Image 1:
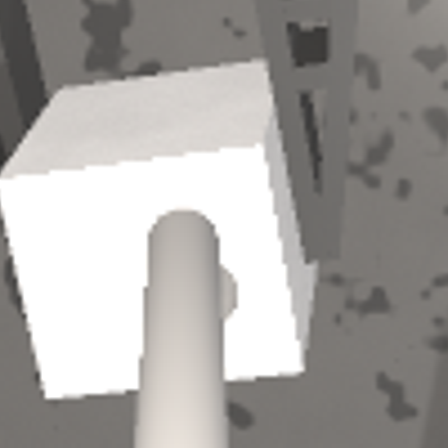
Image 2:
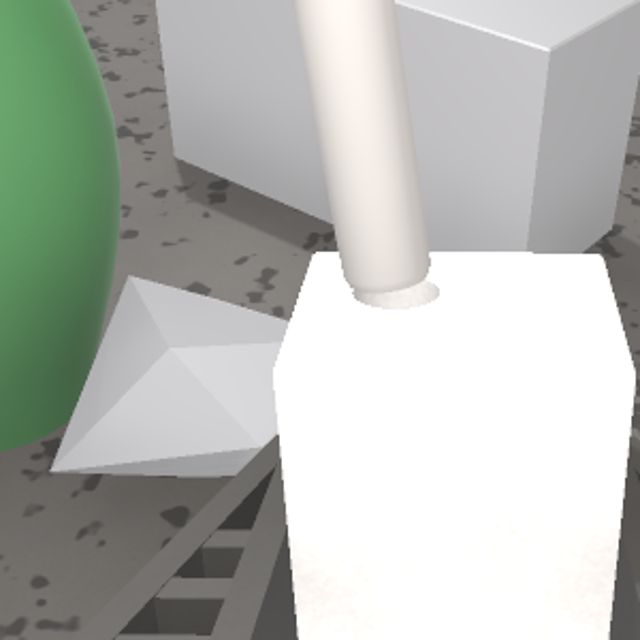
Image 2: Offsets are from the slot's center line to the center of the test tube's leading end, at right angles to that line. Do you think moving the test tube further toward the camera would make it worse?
Yes

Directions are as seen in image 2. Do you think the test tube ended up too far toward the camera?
Yes

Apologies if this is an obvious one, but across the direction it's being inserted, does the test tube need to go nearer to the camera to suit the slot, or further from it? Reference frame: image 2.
further

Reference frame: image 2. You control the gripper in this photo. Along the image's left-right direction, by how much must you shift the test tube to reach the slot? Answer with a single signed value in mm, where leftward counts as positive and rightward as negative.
-0.7 mm

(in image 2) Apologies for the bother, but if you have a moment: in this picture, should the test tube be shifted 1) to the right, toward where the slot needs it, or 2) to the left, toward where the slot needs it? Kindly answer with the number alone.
1

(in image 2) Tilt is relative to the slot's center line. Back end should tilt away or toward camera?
toward

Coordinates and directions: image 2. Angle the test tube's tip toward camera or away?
away

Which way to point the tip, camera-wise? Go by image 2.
Away from the camera.

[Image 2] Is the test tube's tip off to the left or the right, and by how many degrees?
The right, 7°

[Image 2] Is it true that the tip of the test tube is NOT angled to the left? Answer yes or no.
yes
